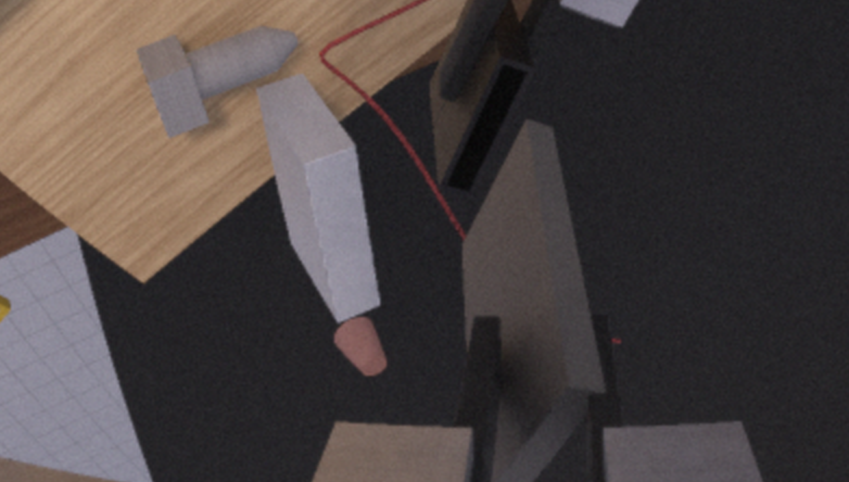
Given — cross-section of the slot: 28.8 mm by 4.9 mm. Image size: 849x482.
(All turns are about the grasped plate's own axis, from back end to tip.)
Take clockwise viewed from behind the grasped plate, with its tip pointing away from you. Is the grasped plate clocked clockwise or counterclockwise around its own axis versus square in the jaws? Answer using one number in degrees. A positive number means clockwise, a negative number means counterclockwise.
25
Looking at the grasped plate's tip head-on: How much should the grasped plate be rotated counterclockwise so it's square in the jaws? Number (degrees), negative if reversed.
-25
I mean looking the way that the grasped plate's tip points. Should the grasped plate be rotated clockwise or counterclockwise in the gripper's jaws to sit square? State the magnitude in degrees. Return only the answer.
Counterclockwise, 25°
